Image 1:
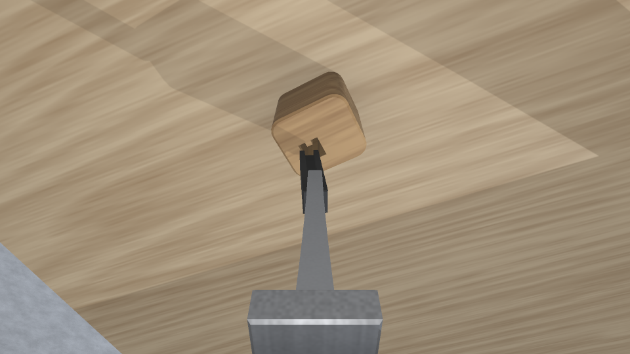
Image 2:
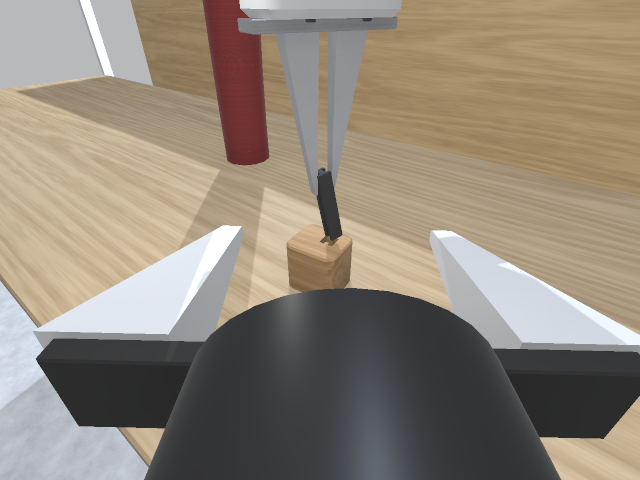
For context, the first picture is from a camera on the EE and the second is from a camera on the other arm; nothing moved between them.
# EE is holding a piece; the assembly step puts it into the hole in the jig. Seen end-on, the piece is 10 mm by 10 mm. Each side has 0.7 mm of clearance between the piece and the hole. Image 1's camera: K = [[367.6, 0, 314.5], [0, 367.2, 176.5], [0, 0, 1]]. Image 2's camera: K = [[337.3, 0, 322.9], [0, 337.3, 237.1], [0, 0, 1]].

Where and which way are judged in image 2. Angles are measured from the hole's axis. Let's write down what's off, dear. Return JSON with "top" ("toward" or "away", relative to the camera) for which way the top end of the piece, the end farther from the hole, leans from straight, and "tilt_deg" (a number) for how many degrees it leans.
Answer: {"top": "toward", "tilt_deg": 3}
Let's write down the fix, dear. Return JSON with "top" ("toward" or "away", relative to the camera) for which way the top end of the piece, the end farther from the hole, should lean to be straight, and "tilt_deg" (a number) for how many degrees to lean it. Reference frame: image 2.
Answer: {"top": "away", "tilt_deg": 3}
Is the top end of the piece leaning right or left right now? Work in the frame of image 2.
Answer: Left
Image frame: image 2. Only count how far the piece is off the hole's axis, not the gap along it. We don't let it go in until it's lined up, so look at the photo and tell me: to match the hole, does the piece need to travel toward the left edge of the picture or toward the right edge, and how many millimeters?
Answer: Toward the left edge, 4 mm
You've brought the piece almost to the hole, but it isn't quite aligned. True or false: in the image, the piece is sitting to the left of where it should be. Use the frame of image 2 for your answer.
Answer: False
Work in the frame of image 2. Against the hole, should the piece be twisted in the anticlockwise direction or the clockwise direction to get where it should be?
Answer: anticlockwise
